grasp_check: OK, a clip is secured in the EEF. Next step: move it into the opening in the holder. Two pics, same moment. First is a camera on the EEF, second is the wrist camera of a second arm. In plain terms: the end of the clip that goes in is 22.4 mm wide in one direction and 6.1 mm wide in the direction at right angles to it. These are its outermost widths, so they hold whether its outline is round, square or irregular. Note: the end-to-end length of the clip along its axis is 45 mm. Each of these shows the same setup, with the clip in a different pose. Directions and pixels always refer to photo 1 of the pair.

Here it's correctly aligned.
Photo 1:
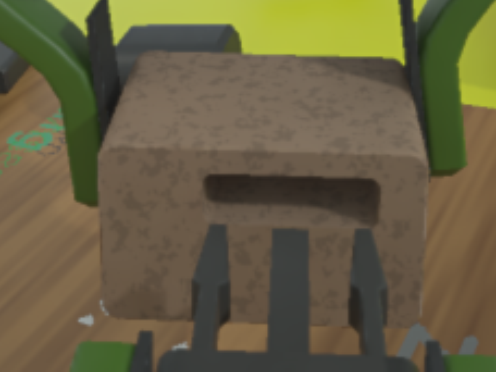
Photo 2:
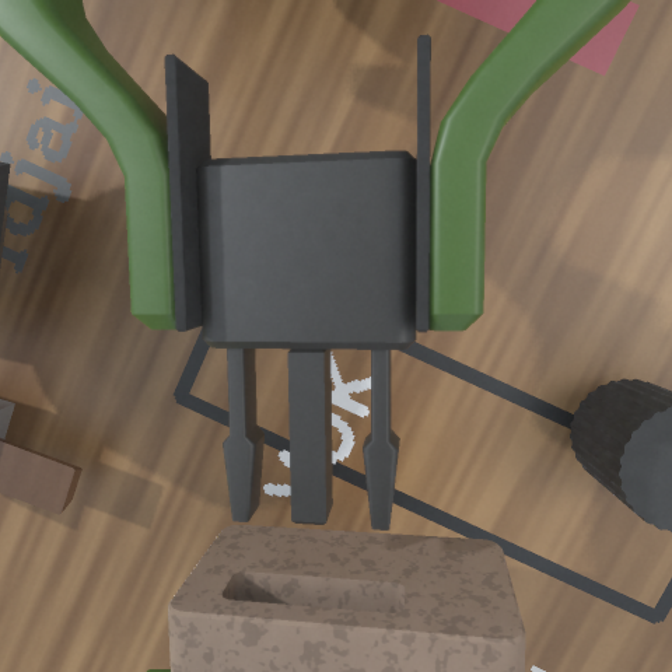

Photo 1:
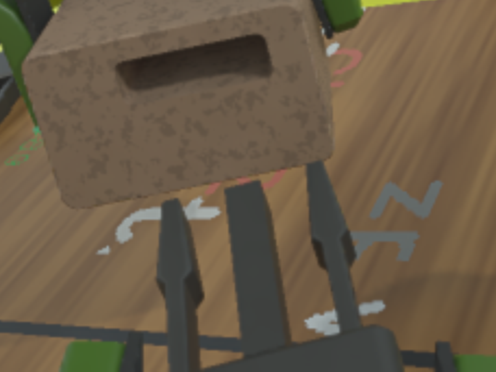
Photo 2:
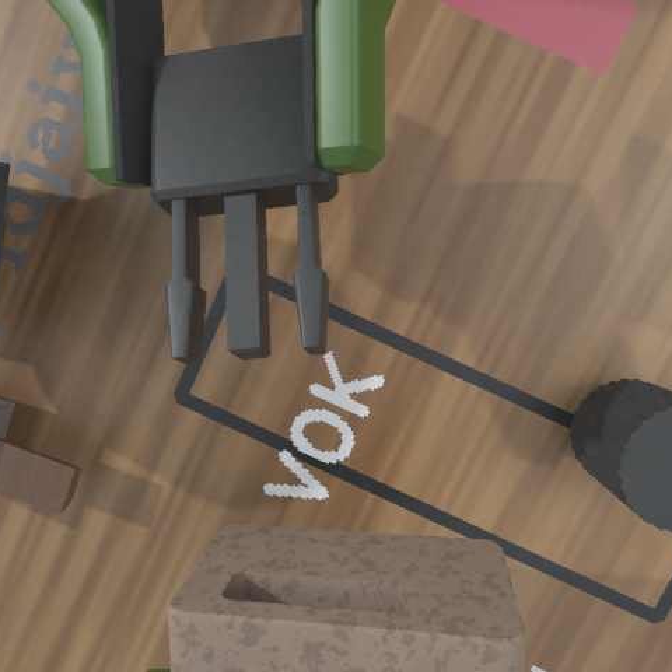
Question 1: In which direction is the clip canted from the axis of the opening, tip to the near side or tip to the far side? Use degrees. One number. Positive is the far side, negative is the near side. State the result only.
-15
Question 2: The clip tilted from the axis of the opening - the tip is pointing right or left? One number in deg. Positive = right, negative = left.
-12
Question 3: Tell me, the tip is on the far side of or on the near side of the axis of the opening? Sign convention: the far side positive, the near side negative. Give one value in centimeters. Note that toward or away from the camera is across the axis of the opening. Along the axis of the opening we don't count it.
+0.05

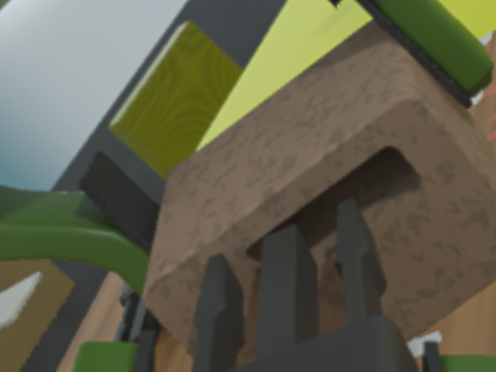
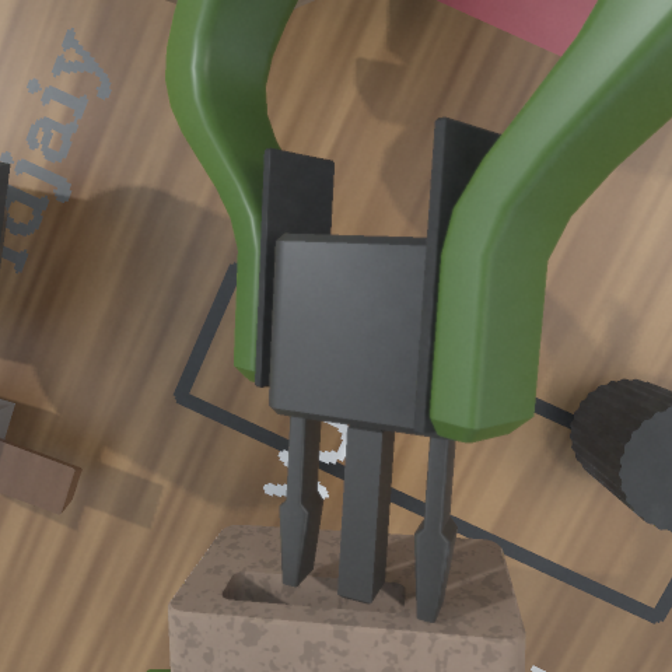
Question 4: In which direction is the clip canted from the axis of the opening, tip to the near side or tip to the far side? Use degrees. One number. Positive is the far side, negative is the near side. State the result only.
-3
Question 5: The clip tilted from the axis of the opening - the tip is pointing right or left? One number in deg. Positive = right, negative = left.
+2
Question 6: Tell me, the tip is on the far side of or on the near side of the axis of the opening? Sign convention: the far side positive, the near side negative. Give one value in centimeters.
+0.30

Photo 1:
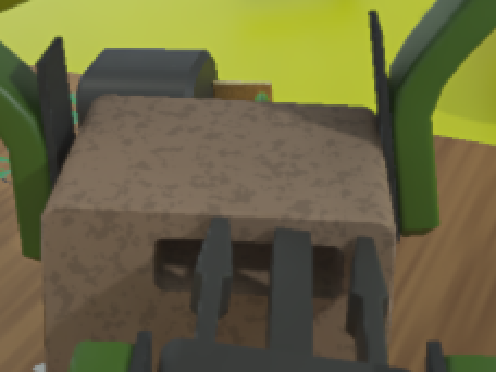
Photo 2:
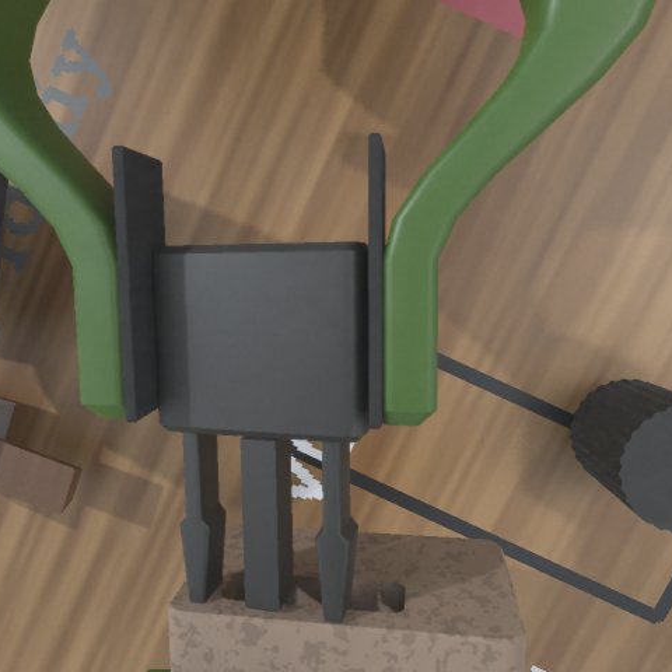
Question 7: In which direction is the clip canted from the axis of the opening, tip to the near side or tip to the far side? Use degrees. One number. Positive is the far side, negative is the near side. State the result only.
0
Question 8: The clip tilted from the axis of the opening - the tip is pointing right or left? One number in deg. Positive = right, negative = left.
0
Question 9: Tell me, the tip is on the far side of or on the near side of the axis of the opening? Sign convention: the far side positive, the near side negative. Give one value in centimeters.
-0.33
